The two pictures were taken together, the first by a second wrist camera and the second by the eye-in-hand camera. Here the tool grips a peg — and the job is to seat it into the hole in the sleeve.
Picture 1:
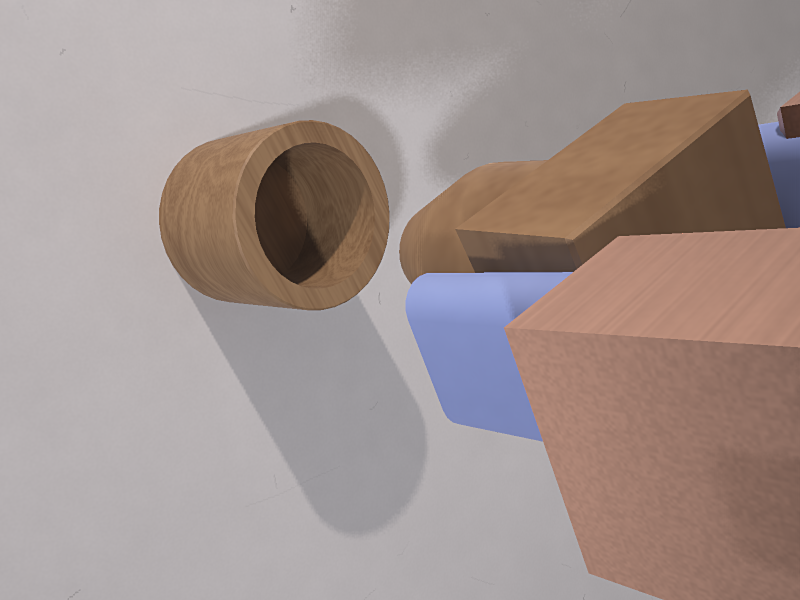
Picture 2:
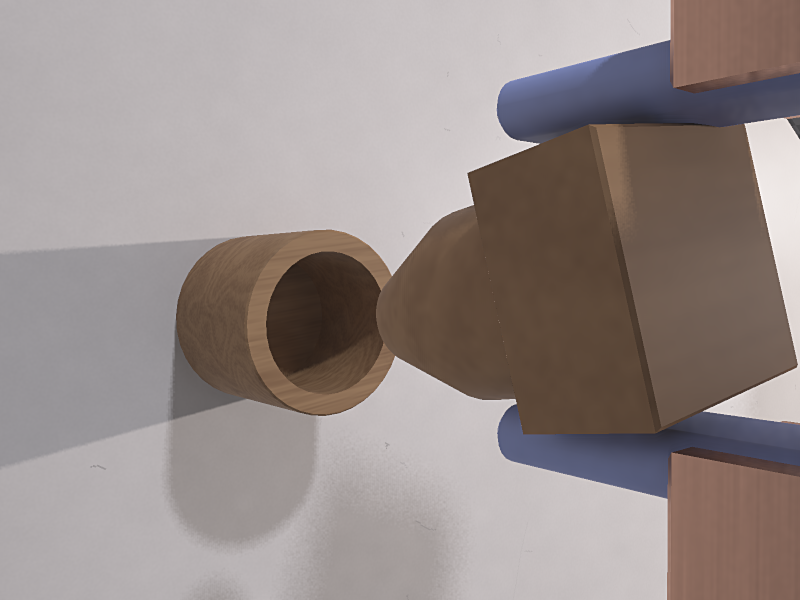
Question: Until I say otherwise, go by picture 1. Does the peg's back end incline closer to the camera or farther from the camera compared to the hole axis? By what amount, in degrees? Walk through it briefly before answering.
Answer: Tip at [436, 249]
30 mm back along its center line: [556, 264]
If it were straight, that would be at [578, 249]
The difference has a component of 19.4 px closer to the camera
At about 4.27 px/mm, that's 19.4 / 4.27 = 4.5 mm
Its back end leans asin(4.5 / 30) = 9° that way, so its tip points farther from the camera
=> 9° closer
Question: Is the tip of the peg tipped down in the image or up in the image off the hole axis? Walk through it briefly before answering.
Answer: Tip at [436, 249]
30 mm back along its center line: [556, 264]
If it were straight, that would be at [578, 249]
The difference has a component of 13.7 px down in the image
At about 6.91 px/mm, that's 13.7 / 6.91 = 2.0 mm
Its back end leans asin(2.0 / 30) = 4° that way, so its tip points up in the image
=> up
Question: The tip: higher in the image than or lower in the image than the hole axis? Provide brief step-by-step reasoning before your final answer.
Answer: Tip at [436, 249], hole at [318, 216]
Gap along the axis ≈ 35.9 mm
Pushed straight in, it lands at [319, 249]
Its miss has a component of 33.7 px down in the image
Scale that way ≈ 4.77 px/mm
Offset = 33.7 / 4.77 = 7.1 mm
=> lower
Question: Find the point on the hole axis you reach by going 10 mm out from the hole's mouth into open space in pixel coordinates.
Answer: [347, 214]
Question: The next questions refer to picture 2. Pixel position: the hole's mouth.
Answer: [329, 322]
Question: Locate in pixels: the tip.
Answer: [412, 317]
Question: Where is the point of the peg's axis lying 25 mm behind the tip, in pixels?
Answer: [519, 296]
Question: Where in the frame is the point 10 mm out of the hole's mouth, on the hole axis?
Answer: [356, 325]
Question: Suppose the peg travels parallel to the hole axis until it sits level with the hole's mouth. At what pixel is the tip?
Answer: [303, 310]
